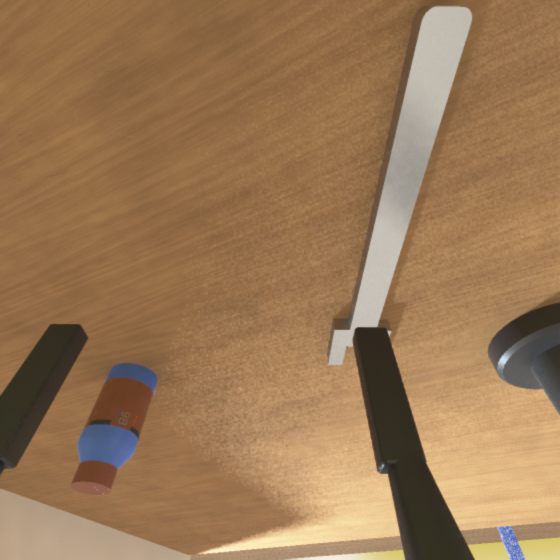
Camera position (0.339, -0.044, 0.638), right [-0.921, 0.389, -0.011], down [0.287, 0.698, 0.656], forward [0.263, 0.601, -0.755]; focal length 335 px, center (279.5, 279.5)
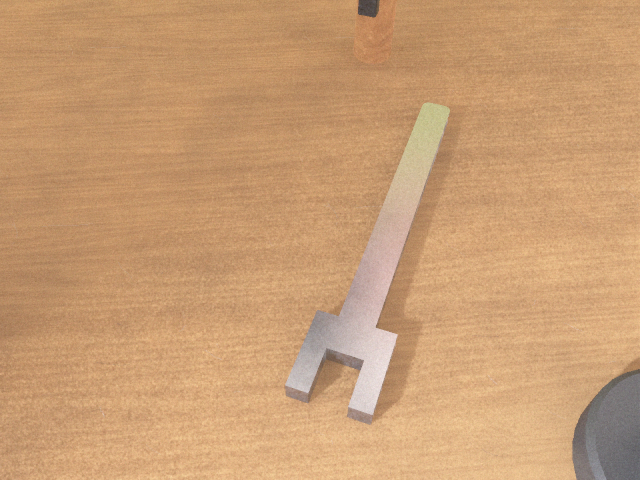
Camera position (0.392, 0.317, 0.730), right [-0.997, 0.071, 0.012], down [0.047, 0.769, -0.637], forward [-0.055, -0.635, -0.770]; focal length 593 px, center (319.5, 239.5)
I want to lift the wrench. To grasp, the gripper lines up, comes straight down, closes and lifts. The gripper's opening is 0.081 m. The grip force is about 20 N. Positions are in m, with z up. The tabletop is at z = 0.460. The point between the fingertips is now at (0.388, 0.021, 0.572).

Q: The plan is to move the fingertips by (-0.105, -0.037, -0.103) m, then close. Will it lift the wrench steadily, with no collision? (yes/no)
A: no
